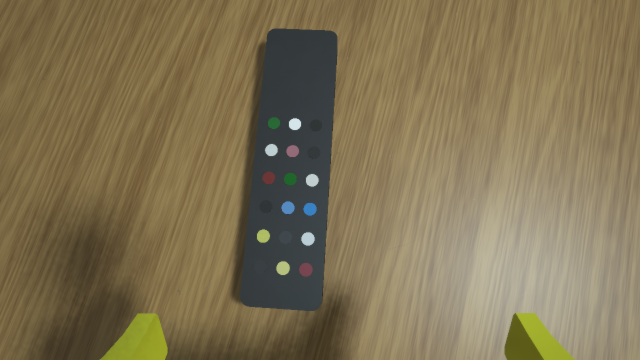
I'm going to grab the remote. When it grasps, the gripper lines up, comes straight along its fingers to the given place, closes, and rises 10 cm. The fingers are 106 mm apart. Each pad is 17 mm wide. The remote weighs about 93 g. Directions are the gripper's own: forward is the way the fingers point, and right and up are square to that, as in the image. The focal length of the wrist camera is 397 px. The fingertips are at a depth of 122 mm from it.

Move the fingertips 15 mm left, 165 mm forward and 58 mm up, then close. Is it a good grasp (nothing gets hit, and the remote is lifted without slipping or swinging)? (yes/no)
yes
